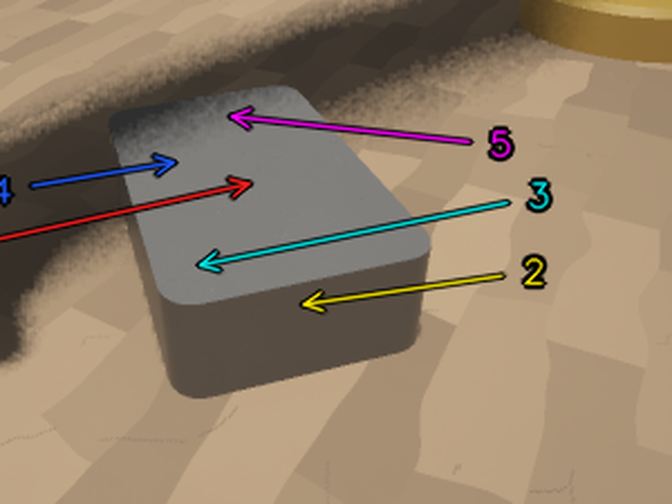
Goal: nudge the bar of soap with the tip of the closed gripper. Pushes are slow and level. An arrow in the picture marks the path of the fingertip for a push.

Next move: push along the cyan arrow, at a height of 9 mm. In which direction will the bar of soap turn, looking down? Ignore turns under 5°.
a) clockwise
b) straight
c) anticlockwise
a
